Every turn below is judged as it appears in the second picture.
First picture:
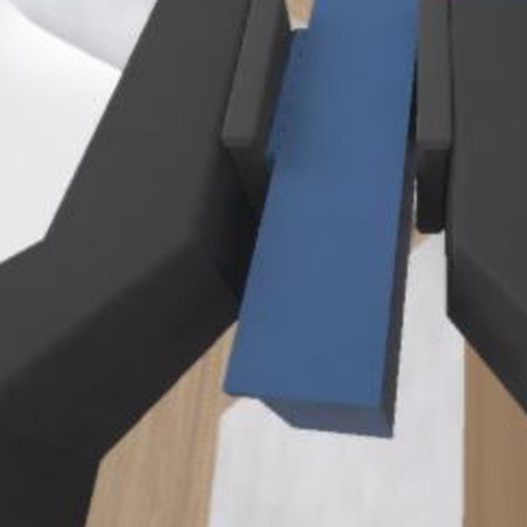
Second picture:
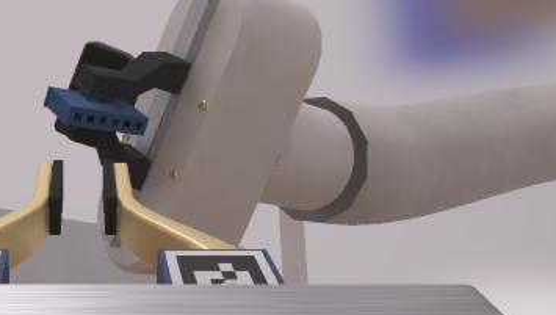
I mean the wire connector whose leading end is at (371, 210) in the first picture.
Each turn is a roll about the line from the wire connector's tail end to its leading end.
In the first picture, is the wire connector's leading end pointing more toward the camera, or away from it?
away
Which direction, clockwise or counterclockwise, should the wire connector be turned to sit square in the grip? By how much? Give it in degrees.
4 degrees clockwise
